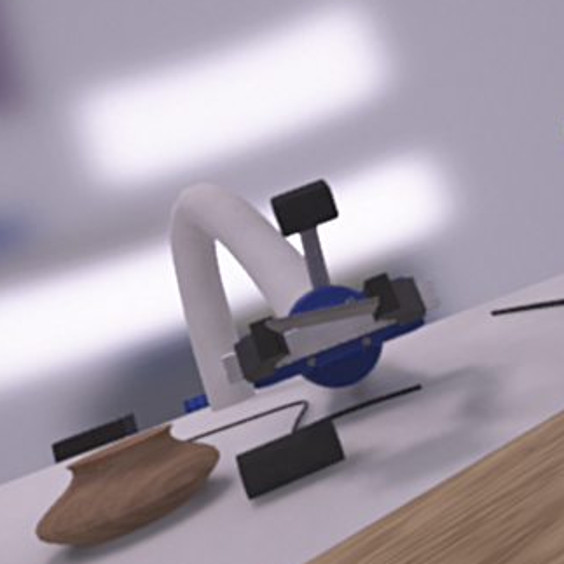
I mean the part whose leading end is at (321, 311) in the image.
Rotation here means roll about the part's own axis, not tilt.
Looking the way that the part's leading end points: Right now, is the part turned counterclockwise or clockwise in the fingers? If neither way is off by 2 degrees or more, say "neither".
counterclockwise
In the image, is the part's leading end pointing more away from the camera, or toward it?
toward
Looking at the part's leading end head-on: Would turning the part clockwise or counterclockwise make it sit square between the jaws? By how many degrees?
9 degrees counterclockwise
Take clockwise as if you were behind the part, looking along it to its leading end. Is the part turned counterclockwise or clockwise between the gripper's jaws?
counterclockwise
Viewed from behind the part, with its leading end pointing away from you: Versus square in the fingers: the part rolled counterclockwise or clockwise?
counterclockwise
